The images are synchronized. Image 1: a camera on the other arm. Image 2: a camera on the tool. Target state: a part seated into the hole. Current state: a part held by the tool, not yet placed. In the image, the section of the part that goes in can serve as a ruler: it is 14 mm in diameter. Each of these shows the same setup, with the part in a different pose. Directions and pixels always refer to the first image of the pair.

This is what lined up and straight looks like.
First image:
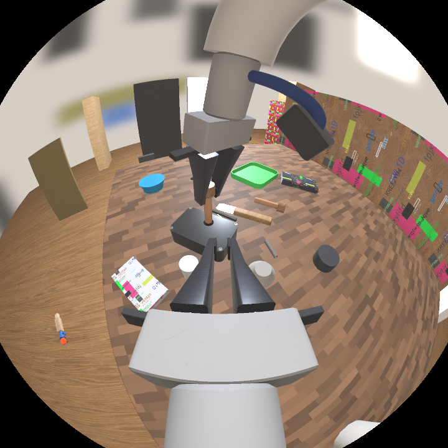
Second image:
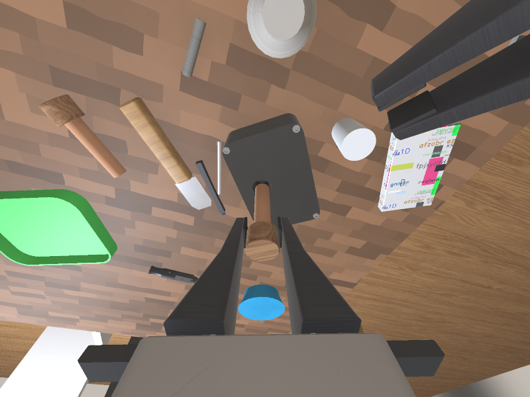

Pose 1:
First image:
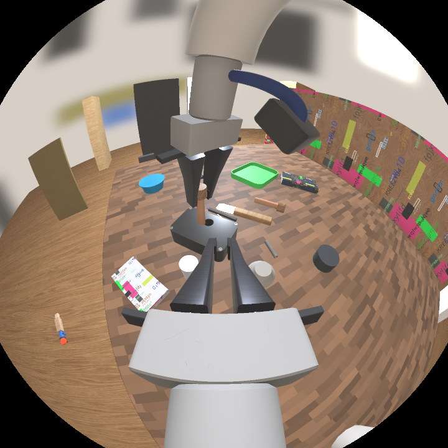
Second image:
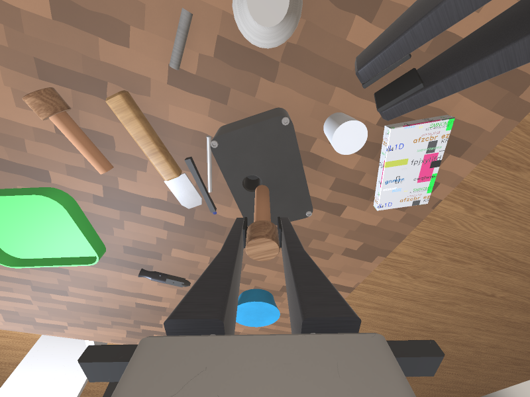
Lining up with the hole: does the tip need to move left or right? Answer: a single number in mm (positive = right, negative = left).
12.9

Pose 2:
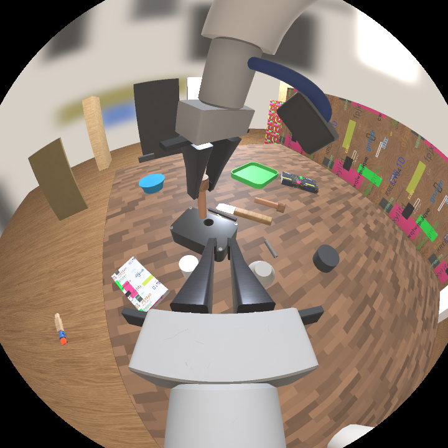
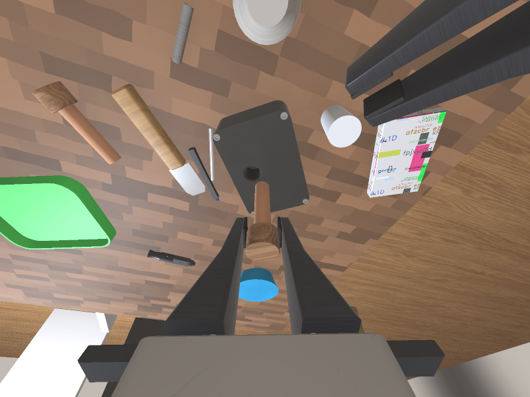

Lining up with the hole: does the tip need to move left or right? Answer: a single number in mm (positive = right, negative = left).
9.9

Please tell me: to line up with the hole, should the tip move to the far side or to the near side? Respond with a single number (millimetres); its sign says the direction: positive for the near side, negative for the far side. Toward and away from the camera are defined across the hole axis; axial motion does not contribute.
-3.4

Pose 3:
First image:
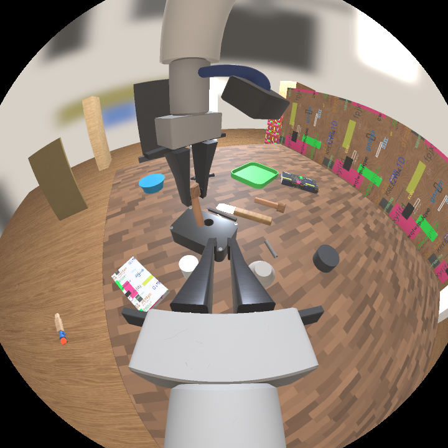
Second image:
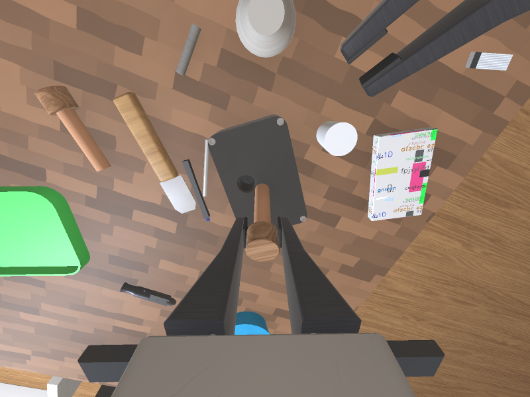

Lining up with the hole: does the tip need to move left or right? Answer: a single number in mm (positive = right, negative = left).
14.9

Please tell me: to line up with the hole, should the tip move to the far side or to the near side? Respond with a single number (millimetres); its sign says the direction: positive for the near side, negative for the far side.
-5.8
